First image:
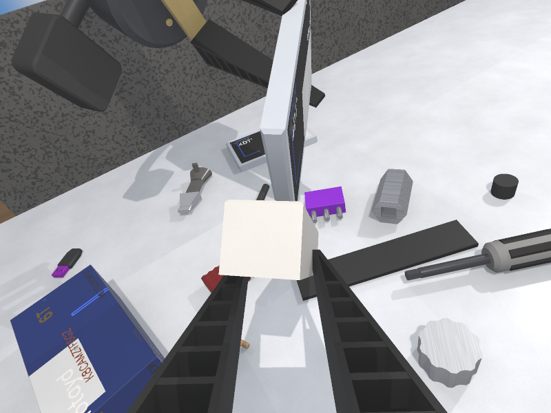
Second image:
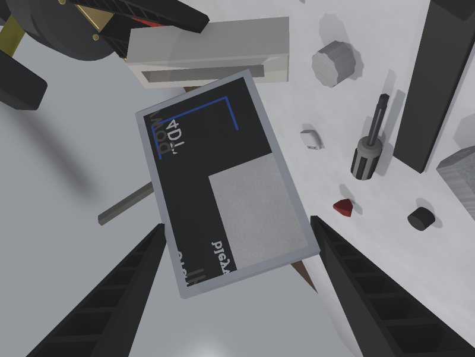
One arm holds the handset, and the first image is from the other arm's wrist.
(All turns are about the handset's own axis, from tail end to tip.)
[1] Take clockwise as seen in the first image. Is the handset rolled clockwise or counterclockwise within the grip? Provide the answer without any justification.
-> Clockwise
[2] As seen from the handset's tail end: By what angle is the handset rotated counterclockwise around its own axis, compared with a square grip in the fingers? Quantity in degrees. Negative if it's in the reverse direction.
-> 9
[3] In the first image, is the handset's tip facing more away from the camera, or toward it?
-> Toward
